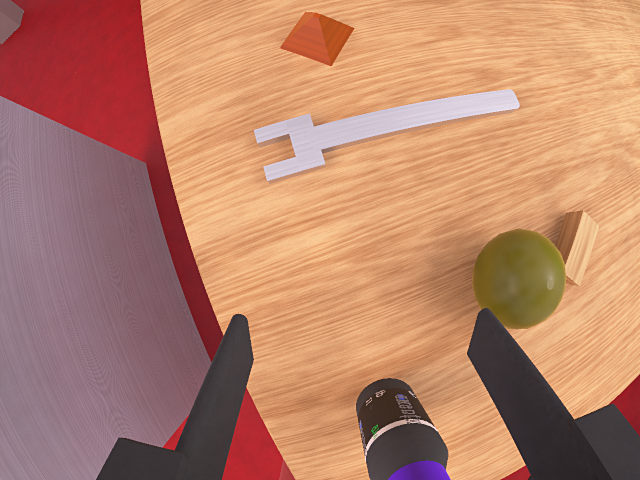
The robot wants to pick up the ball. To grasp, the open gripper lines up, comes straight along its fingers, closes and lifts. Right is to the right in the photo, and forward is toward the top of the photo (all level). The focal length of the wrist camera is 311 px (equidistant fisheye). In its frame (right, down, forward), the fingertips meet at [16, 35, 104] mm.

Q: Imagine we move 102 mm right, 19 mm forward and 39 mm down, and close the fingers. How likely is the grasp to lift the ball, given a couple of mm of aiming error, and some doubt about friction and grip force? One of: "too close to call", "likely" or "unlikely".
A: too close to call

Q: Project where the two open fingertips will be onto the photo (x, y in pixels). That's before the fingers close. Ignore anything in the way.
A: [474, 273] and [580, 267]

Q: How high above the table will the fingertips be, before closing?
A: 37 mm

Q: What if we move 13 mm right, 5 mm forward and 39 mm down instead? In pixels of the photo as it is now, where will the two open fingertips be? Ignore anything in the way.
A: [297, 304] and [461, 300]

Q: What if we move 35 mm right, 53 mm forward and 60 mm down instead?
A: [341, 207] and [478, 209]

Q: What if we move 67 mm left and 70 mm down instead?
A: [173, 298] and [303, 302]
